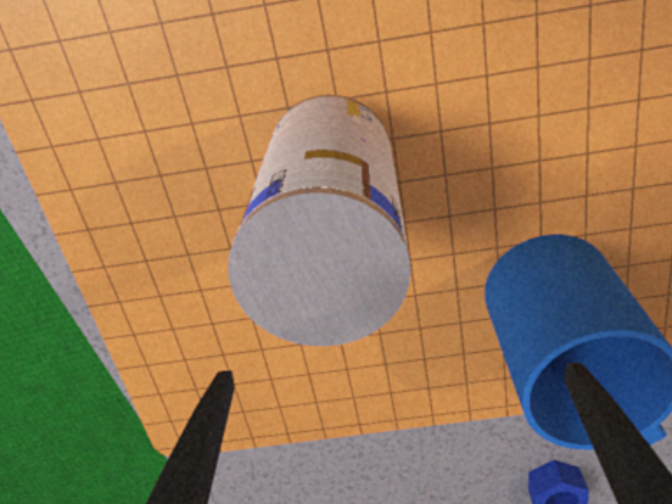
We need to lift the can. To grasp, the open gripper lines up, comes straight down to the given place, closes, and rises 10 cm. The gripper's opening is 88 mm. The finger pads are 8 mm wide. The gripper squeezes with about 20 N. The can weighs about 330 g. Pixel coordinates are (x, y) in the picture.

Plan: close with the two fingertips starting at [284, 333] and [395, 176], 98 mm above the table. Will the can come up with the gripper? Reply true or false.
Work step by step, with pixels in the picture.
Way in: clear.
The fingers overlap it by 24 mm from their tips.
Width at the pads: 65 mm
Once gripped, the pads press on it about 10° from head-on.
Weight: about 330 g
Center of mass: [326, 201], 9 mm horizontally from the middle of where it's gripped
The pads can hold that.
Answer: true
